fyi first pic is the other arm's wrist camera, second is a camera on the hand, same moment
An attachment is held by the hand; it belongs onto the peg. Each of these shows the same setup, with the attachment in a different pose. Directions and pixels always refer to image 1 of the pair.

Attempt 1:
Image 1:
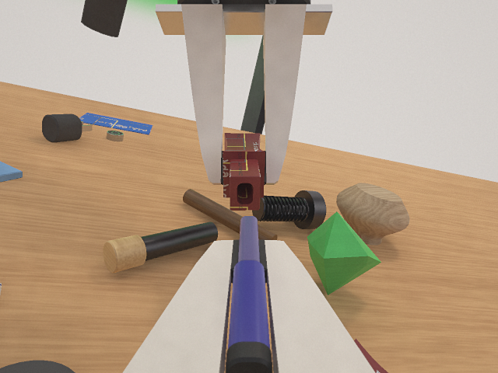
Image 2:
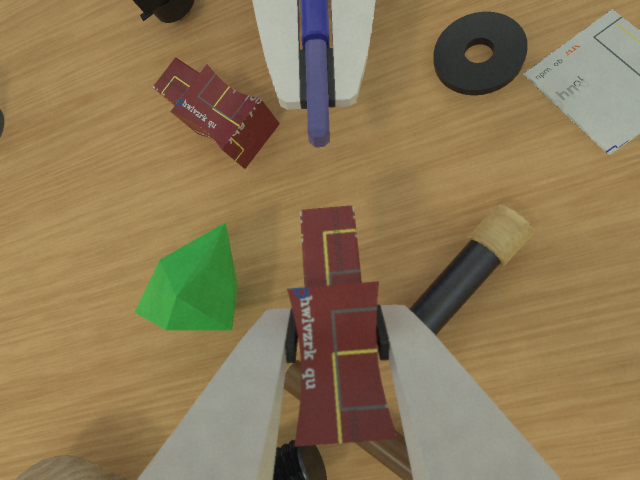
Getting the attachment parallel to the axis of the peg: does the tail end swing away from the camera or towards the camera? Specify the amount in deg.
Away, 5°

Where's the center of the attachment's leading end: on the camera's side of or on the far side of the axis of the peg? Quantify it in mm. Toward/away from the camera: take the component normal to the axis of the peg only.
Camera's side, 4 mm

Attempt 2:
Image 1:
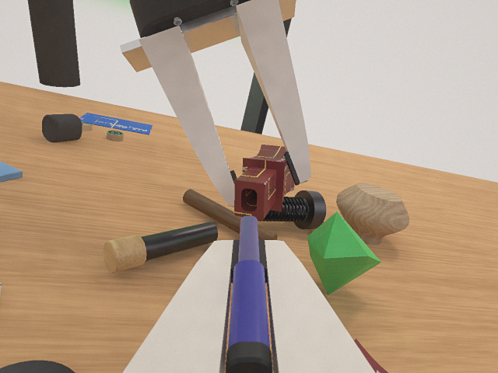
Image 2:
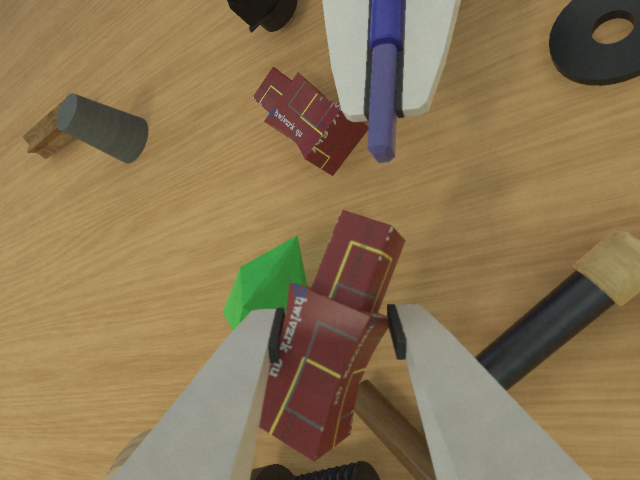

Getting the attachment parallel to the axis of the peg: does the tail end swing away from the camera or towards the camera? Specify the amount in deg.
0°

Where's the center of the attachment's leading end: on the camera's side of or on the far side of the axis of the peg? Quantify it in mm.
Camera's side, 3 mm
